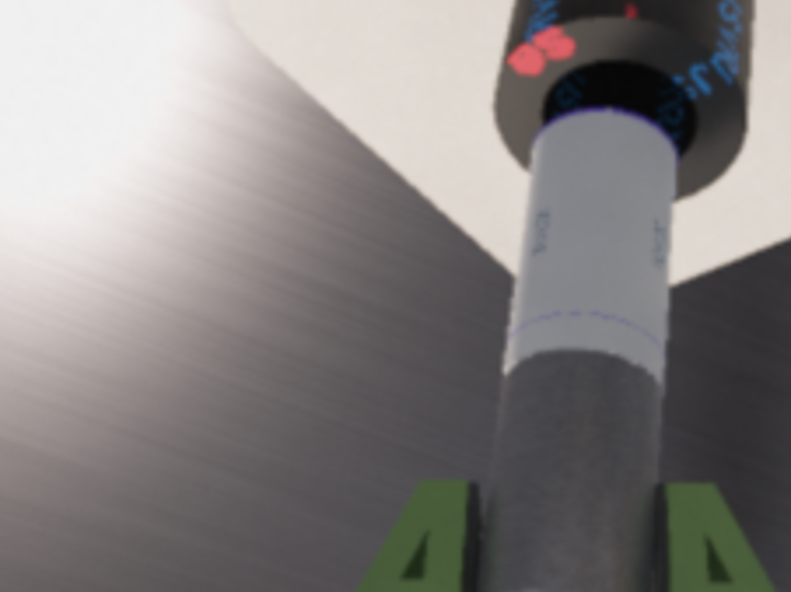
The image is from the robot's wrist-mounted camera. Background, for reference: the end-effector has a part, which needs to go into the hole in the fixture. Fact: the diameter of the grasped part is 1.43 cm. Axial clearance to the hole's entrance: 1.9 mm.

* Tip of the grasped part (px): [604, 155]
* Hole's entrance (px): [619, 120]
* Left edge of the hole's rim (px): [541, 109]
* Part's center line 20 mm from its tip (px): [588, 322]
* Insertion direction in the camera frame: [0.13, -0.80, 0.59]
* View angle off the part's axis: 49.6 degrees
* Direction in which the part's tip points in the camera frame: [0.09, -0.85, 0.52]
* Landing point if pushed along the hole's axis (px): [606, 141]

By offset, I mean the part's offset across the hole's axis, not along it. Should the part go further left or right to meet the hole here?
right

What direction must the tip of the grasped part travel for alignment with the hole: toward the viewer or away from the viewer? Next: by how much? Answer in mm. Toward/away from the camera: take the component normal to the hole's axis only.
3 mm toward

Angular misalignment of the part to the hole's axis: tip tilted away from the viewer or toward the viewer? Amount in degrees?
4.7 degrees toward

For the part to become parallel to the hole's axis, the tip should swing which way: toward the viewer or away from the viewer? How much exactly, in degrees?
4.7 degrees away

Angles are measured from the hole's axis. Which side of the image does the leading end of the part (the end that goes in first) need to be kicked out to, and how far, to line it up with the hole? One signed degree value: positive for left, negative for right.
-2.1°
